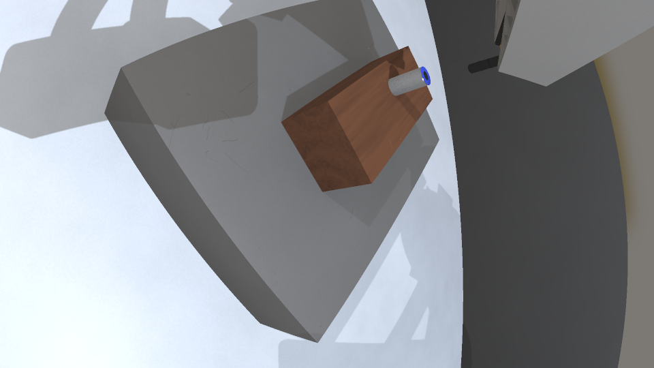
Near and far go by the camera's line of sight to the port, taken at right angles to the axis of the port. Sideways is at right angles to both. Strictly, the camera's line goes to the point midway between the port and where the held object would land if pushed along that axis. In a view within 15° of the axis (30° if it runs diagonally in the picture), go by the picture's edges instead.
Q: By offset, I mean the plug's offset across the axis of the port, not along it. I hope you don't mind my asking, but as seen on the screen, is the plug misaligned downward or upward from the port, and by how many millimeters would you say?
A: Downward, 2.8 mm

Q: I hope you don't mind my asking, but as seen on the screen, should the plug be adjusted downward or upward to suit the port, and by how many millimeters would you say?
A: Upward, 2.8 mm

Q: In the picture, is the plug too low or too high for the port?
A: It's too low in the picture.

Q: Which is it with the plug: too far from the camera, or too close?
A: Too close to the camera, 1.9 mm.

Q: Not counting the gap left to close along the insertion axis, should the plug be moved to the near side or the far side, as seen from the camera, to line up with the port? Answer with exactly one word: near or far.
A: far
